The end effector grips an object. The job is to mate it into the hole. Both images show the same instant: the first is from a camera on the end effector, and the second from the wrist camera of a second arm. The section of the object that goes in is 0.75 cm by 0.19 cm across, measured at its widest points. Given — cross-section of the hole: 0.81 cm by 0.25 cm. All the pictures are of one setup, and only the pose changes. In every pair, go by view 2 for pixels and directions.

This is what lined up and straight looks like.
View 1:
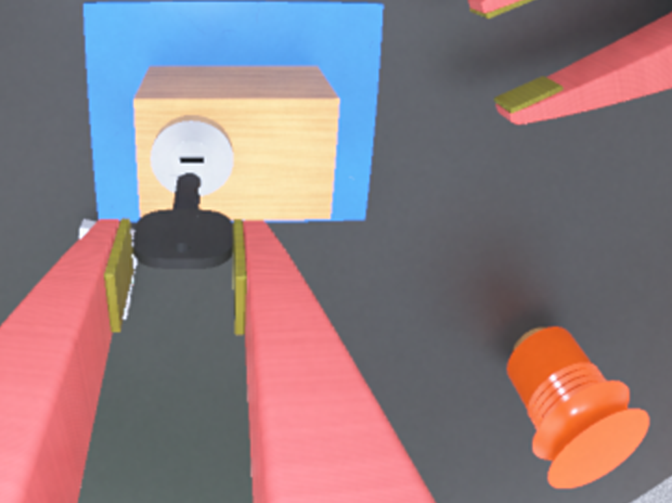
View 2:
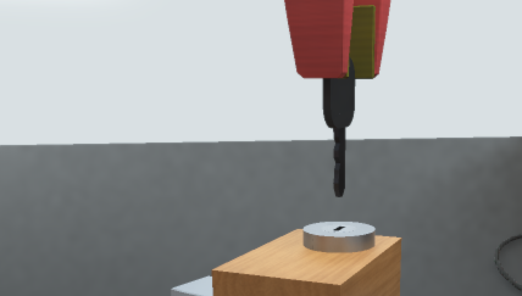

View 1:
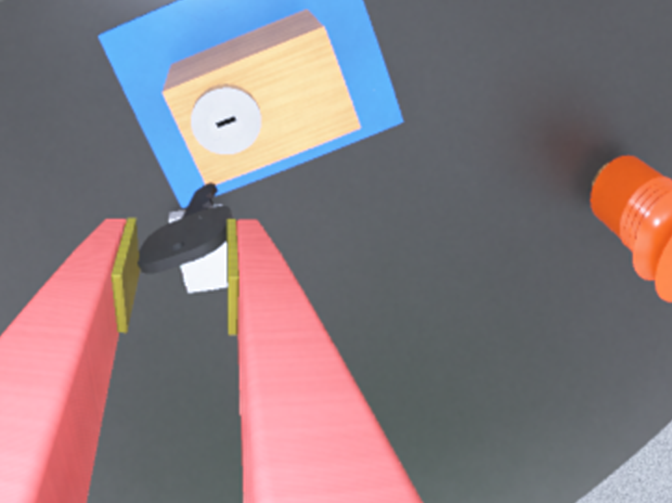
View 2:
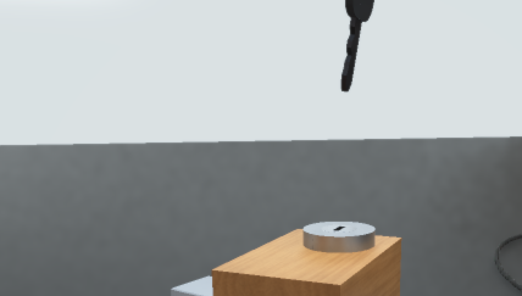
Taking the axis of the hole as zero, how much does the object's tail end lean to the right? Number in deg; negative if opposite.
+9
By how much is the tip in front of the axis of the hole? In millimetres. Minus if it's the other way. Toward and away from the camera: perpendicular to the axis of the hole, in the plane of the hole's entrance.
-6.6
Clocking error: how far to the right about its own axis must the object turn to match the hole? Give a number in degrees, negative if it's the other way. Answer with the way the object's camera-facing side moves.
-2
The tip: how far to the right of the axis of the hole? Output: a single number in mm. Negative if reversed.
+1.8
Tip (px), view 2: (344, 91)
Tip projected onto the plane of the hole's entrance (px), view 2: (343, 225)

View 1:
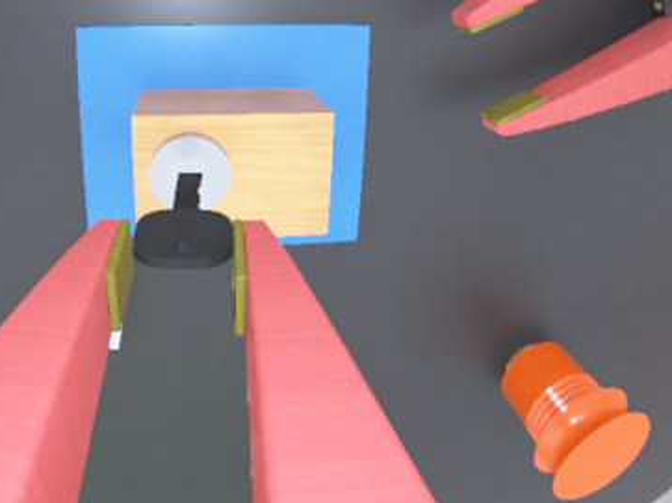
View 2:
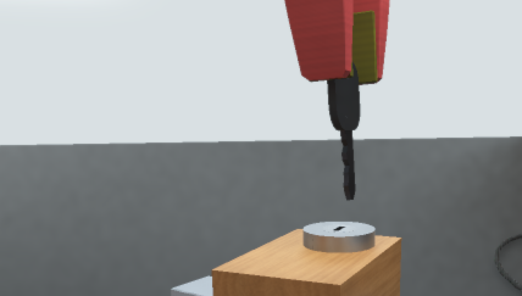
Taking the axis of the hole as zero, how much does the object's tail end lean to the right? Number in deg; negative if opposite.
-4
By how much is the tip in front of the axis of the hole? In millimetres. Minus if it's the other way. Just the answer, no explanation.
+1.5
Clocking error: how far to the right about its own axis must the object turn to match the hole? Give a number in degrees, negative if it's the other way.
0
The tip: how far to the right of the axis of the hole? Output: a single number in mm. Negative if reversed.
+4.0
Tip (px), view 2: (350, 199)
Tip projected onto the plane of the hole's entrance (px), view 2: (349, 229)
